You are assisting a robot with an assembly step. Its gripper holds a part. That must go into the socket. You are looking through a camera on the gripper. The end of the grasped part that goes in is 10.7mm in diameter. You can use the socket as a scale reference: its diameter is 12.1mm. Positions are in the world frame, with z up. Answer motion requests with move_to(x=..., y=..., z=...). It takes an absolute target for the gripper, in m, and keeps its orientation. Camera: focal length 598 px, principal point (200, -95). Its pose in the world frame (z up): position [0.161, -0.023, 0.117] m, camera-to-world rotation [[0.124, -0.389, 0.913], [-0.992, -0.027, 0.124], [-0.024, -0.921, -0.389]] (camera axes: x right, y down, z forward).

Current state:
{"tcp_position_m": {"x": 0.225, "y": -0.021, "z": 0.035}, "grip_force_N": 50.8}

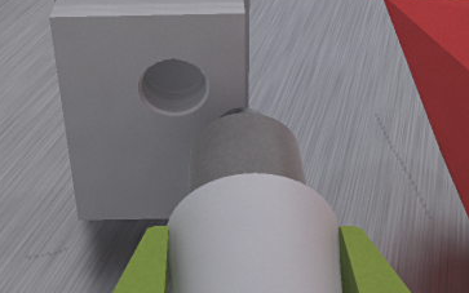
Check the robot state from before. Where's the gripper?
{"x": 0.225, "y": -0.021, "z": 0.035}
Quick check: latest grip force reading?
50.8 N
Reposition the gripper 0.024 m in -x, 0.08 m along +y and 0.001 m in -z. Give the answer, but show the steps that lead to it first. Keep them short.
Now at {"x": 0.225, "y": -0.021, "z": 0.035}
Move by {"x": -0.024, "y": 0.080, "z": -0.001}
x: 0.225 - 0.024 = 0.201
y: -0.021 + 0.080 = 0.059
z: 0.035 - 0.001 = 0.034
Answer: move_to(x=0.201, y=0.059, z=0.034)
